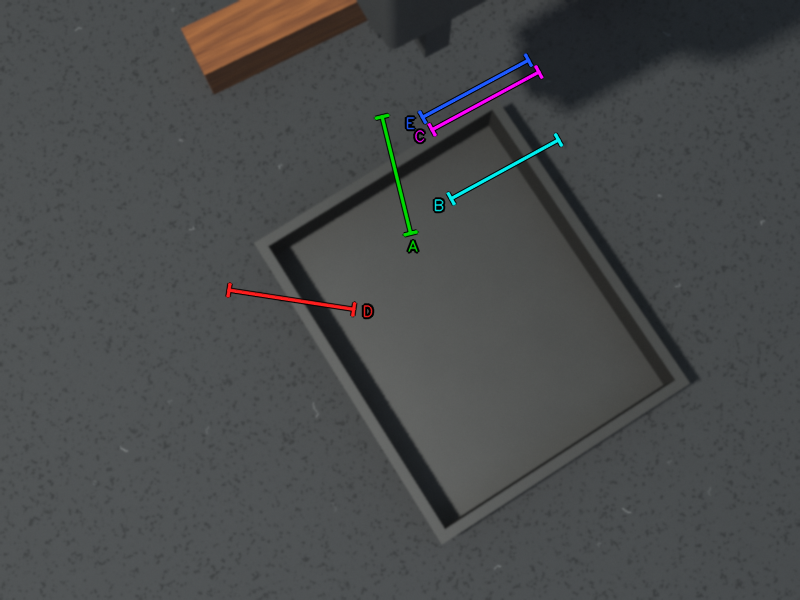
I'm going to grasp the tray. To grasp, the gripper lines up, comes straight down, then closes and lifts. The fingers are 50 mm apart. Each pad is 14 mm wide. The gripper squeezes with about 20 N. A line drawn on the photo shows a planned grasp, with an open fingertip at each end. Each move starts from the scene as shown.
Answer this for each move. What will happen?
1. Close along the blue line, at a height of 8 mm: The fingers miss it, and close on air.
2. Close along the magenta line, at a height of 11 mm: A finger hits the tray on the way in.
